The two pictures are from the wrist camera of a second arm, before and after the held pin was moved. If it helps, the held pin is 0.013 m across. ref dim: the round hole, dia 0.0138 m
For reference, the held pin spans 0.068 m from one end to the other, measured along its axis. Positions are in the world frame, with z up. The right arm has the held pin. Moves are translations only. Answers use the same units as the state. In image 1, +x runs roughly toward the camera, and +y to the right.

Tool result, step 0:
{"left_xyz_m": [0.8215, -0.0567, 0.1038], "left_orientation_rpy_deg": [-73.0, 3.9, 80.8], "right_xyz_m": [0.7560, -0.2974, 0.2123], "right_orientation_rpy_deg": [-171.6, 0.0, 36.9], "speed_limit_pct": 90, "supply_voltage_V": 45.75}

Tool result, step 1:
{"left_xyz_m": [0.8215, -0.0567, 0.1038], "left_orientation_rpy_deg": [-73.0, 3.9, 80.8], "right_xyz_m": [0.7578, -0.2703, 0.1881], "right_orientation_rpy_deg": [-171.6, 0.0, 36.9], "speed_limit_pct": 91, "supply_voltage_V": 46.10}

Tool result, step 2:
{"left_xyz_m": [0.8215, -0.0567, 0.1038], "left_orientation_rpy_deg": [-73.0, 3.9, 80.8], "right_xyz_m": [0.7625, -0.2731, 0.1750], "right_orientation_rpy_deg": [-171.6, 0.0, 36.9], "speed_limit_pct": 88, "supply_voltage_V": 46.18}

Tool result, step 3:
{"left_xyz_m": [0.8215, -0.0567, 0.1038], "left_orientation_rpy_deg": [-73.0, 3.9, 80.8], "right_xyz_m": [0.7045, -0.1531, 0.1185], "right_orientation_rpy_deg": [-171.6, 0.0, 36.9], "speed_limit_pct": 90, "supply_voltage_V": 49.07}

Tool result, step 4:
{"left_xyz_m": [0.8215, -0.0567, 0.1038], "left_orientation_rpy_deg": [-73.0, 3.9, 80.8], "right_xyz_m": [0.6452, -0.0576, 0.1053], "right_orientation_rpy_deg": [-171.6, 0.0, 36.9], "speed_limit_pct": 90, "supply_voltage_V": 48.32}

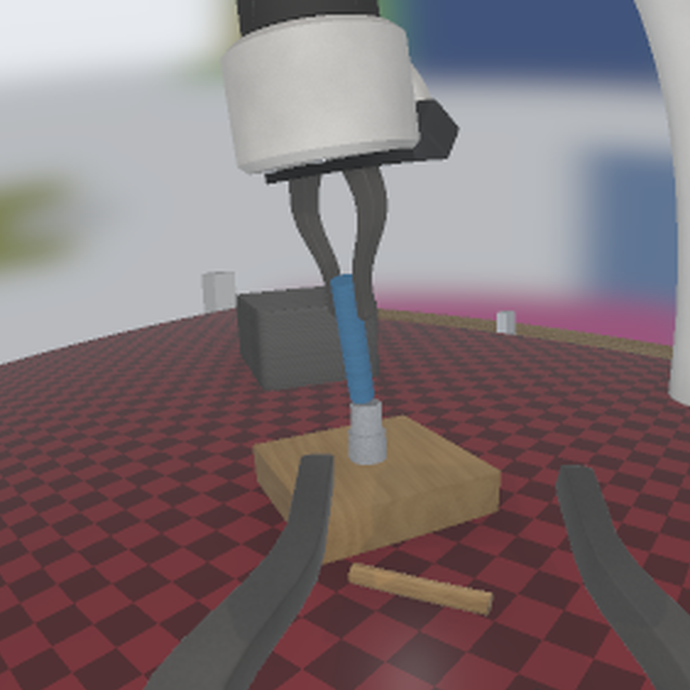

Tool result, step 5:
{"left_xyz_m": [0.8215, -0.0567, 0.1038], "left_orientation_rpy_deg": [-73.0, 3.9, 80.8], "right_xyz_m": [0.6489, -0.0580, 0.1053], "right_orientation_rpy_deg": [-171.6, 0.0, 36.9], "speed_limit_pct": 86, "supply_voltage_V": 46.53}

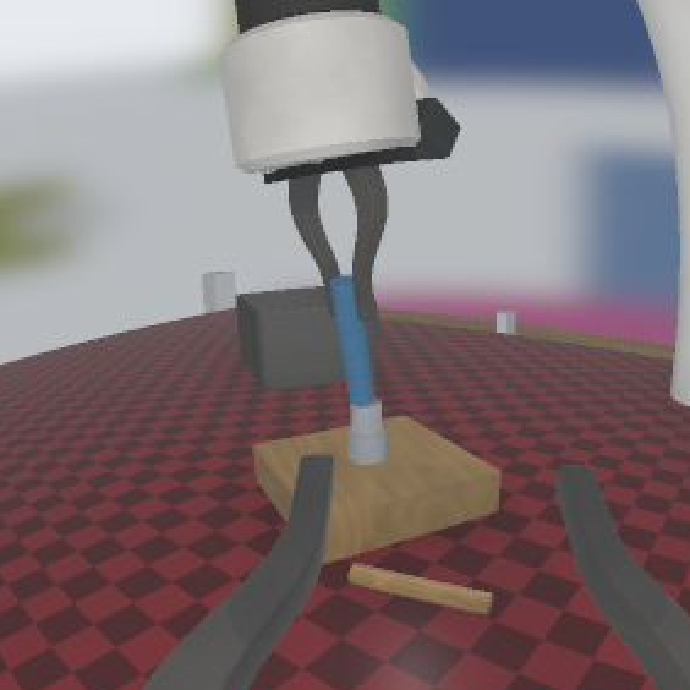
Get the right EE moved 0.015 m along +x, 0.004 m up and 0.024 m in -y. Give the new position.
[0.6639, -0.0820, 0.1093]
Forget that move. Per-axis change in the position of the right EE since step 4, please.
[0.0037, -0.0004, 0.0000]
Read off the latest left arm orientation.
[-73.0, 3.9, 80.8]
